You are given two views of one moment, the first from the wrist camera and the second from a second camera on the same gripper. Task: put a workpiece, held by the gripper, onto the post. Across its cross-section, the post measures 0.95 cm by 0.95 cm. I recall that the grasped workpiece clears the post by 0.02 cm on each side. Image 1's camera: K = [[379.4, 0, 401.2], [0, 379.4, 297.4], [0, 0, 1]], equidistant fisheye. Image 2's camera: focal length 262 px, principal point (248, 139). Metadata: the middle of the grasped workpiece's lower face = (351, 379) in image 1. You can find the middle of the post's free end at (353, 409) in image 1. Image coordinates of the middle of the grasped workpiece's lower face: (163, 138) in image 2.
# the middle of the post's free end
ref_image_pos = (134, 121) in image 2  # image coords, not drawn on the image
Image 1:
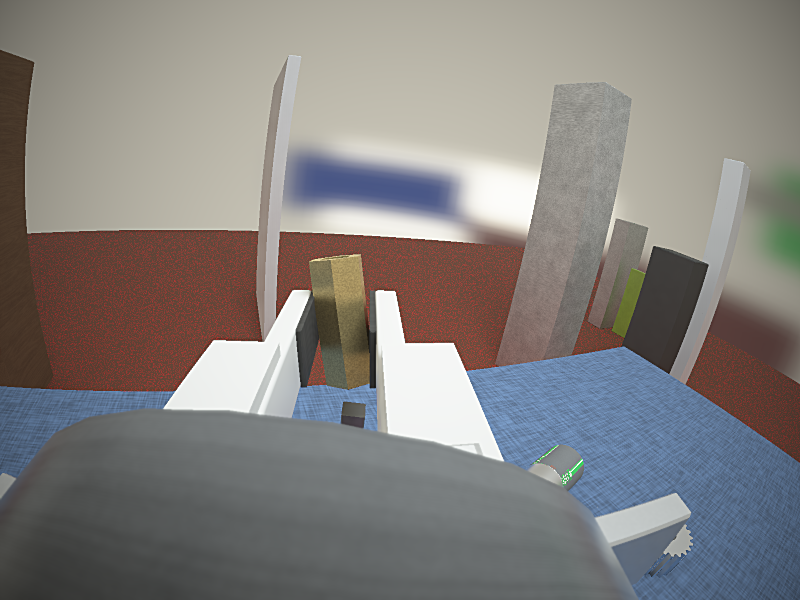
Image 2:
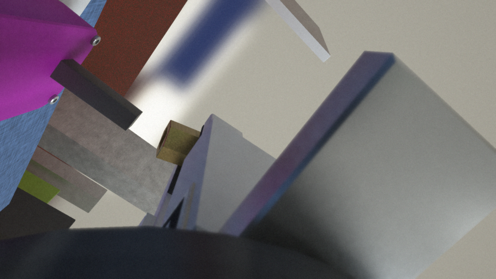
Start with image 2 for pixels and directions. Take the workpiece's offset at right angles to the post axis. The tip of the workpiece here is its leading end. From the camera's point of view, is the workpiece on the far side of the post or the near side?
The near side
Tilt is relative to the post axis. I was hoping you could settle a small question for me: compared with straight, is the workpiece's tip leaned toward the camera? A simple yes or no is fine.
Yes
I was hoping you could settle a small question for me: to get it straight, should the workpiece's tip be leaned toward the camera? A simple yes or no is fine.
No
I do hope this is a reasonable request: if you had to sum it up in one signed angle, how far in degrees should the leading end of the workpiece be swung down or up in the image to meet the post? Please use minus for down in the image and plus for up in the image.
+16°
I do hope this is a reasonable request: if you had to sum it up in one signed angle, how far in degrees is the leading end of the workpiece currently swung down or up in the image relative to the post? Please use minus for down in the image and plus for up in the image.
-16°
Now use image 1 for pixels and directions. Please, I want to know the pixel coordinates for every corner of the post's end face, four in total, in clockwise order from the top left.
(343, 401), (365, 403), (365, 417), (341, 415)
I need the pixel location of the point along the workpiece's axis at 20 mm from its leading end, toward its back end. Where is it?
(344, 329)
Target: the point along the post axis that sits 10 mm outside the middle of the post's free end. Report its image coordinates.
(356, 389)
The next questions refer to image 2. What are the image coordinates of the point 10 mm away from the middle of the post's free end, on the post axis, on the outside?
(152, 134)
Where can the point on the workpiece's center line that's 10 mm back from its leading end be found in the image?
(182, 145)
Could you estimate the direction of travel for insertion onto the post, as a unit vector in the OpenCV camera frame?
[-0.74, -0.61, -0.29]
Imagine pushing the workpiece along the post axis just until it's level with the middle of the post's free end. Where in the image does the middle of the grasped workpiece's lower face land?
(136, 118)
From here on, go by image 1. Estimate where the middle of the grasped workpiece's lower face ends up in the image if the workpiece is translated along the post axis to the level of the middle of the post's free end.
(348, 410)
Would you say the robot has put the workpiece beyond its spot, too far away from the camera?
No
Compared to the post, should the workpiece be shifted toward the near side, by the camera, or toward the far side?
Toward the far side, 1 mm.
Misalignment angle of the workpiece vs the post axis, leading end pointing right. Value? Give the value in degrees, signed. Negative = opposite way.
+13
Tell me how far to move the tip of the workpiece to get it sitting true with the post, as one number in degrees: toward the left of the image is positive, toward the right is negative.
13°
